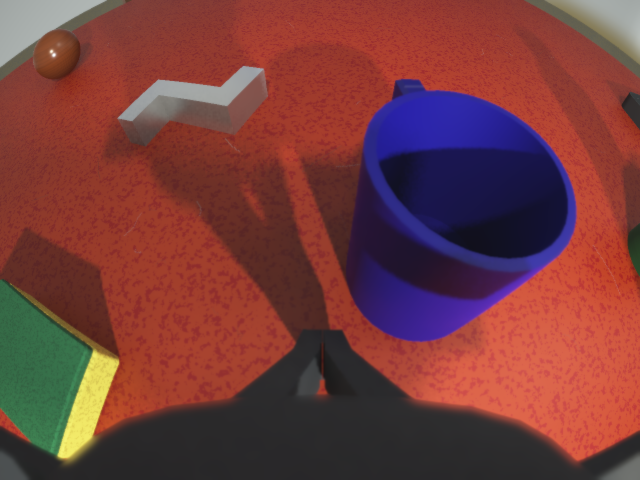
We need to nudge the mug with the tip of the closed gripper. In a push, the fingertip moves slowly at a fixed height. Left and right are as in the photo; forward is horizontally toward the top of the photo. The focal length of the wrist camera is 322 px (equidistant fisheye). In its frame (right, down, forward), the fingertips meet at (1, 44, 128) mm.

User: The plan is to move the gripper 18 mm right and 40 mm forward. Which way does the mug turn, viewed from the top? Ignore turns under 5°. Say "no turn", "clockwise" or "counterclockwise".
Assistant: clockwise

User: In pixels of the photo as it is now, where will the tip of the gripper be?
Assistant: (360, 259)

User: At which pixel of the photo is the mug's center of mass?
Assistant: (433, 224)
